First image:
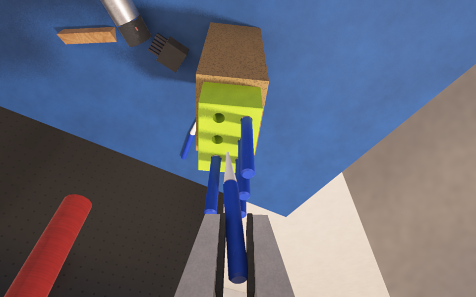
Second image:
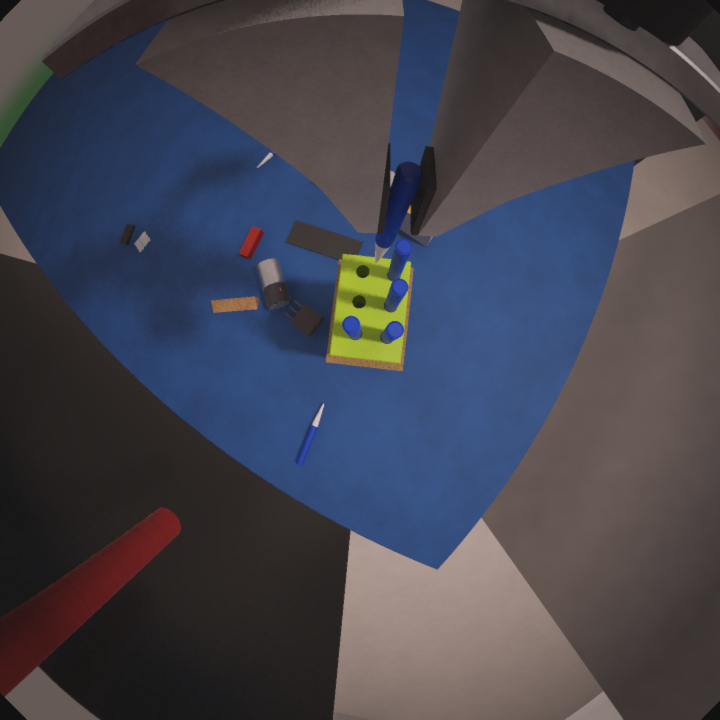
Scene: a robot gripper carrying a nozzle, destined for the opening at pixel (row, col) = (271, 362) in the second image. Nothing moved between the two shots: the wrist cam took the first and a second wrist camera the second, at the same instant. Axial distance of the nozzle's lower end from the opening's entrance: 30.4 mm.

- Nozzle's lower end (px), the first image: (227, 152)
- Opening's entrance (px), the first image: (218, 118)
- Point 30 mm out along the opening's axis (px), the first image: (215, 147)
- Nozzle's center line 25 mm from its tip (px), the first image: (230, 182)
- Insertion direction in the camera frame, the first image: [0.00, -0.66, 0.75]
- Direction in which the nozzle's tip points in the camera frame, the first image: [-0.09, -0.62, 0.78]
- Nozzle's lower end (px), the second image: (376, 262)
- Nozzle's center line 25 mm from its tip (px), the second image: (383, 242)
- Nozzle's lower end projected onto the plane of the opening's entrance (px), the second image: (374, 277)
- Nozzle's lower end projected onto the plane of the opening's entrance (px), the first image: (229, 122)
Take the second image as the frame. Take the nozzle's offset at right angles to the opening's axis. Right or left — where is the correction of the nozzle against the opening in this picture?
Left
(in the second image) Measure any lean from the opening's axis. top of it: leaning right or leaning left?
right
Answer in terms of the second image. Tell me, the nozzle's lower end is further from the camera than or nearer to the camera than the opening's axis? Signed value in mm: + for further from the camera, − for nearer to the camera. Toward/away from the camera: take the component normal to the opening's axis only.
-3
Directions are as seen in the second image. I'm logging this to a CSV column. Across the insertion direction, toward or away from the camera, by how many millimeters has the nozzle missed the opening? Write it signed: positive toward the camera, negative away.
3
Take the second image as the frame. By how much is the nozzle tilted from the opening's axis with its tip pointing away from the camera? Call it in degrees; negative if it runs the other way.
-3.1
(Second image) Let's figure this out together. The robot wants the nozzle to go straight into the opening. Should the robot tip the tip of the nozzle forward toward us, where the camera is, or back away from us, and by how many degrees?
Back away from us, 3.1 degrees.
